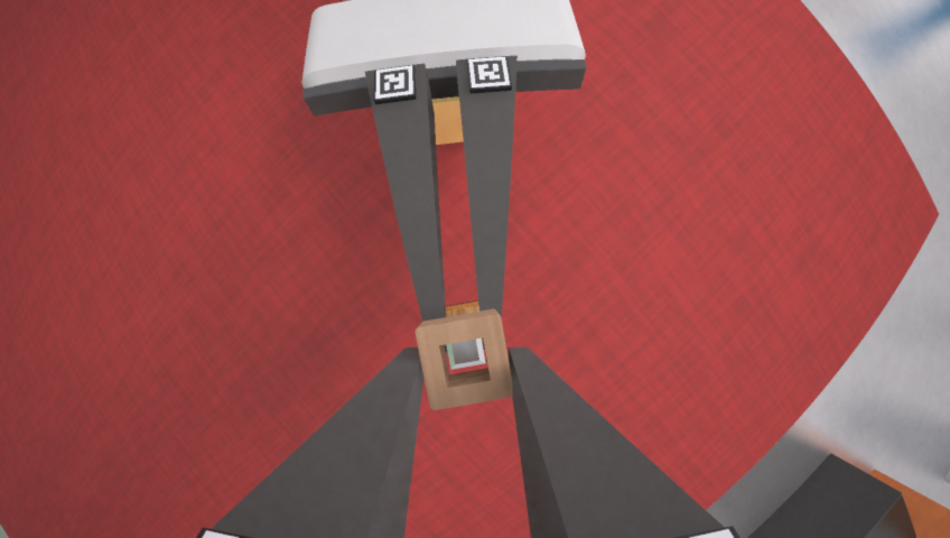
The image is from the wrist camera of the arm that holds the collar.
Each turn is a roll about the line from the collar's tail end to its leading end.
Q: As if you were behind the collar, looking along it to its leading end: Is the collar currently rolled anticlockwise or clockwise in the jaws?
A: Anticlockwise

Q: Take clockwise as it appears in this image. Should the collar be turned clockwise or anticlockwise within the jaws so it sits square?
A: Clockwise

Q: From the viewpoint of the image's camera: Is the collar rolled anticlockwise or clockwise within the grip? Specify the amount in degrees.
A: Anticlockwise, 10°
